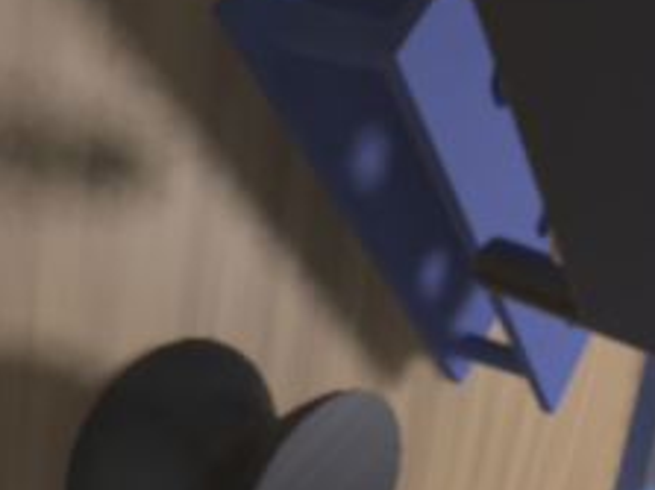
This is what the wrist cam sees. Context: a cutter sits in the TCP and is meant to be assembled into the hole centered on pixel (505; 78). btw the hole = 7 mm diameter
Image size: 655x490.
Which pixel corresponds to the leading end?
(488, 261)
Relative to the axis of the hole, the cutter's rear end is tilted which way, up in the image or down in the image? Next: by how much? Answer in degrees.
3 degrees down
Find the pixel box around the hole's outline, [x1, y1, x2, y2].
[490, 47, 519, 108]
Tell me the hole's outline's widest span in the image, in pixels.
62
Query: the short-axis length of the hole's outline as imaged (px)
28
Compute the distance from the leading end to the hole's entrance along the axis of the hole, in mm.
4
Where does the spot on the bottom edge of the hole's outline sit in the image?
(499, 108)
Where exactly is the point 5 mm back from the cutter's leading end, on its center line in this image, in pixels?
(522, 274)
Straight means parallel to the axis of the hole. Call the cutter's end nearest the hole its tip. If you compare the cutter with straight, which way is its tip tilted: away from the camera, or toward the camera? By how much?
Away from the camera, 9 degrees
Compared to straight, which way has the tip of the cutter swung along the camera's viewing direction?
Away from the camera
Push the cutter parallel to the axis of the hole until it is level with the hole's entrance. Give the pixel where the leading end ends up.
(460, 253)
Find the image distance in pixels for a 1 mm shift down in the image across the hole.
8.8
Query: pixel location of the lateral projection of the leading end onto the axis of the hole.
(534, 85)
